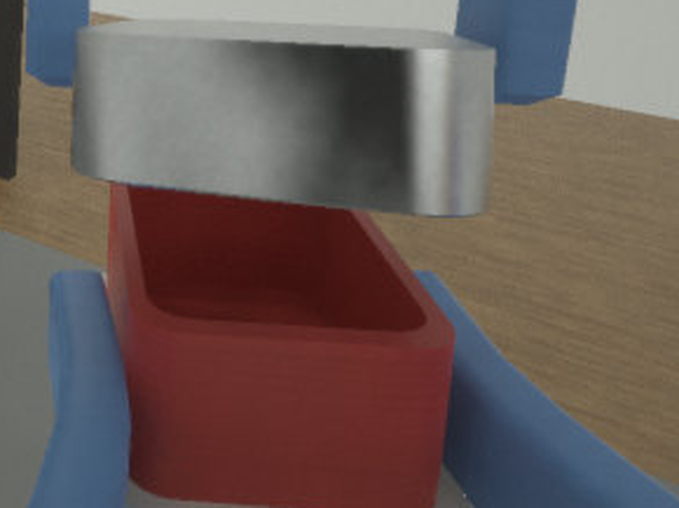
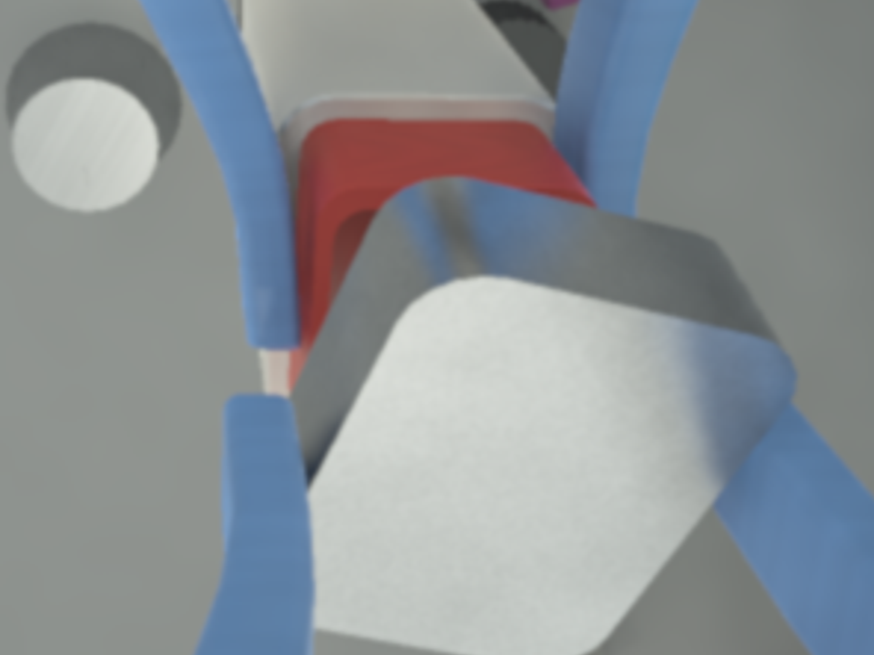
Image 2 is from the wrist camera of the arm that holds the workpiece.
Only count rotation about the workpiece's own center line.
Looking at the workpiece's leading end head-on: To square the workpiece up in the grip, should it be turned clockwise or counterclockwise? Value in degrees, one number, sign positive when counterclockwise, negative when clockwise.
-16
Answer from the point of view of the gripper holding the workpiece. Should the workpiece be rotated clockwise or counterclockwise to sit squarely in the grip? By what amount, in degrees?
16° counterclockwise
